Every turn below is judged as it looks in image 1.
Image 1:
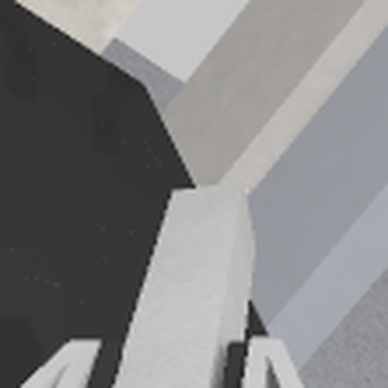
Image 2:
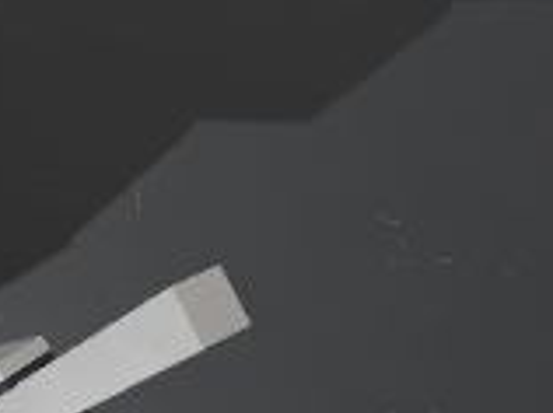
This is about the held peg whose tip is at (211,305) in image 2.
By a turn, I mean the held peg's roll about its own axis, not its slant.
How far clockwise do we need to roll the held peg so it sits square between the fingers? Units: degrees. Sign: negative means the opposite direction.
7.9
